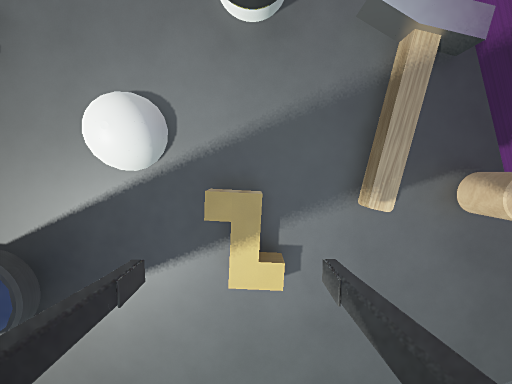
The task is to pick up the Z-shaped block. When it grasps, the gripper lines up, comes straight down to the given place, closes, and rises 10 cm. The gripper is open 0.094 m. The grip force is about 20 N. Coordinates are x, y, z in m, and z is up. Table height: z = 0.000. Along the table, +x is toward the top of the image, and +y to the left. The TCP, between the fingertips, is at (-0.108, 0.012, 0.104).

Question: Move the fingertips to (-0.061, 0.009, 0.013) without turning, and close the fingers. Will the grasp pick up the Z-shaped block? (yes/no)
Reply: no

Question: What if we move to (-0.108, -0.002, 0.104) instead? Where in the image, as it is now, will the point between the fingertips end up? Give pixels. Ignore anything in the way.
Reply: (260, 270)

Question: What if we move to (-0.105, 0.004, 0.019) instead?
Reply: (251, 224)

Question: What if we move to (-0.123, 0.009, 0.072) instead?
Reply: (243, 270)

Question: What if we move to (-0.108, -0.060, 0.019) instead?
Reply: (319, 227)
